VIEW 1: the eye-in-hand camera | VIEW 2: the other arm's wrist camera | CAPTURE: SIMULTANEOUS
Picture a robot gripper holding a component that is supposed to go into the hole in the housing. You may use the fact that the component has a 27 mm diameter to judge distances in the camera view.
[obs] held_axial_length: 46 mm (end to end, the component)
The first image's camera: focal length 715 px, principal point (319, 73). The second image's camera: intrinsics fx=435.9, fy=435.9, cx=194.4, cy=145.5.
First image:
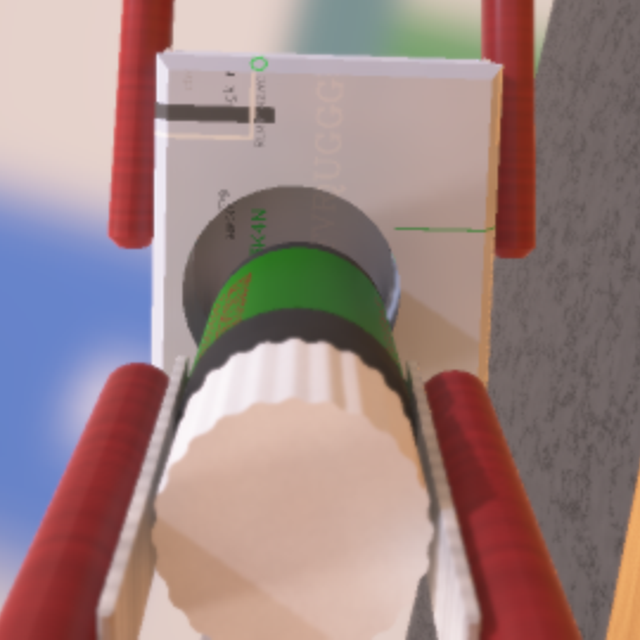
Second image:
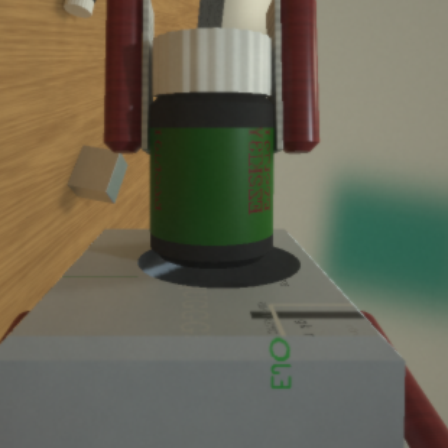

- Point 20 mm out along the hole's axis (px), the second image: (218, 165)
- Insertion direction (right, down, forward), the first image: [-0.02, -0.07, 1.00]
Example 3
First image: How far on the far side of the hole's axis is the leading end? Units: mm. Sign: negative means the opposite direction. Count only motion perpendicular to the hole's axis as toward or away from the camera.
4.6
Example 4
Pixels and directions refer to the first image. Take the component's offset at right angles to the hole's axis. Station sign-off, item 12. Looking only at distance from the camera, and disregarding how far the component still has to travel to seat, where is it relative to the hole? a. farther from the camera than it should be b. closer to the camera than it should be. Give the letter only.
a
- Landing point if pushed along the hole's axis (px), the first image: (299, 322)
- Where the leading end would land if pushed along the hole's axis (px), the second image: (211, 253)
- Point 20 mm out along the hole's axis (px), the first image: (287, 351)
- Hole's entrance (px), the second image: (218, 259)
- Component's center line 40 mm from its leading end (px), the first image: (294, 488)
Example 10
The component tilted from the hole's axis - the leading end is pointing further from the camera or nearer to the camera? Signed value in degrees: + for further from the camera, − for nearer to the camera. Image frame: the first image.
0
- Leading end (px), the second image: (211, 252)
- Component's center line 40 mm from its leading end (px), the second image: (211, 71)
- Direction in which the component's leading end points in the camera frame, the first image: [-0.02, -0.07, 1.00]
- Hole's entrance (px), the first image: (291, 293)
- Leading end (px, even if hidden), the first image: (299, 322)
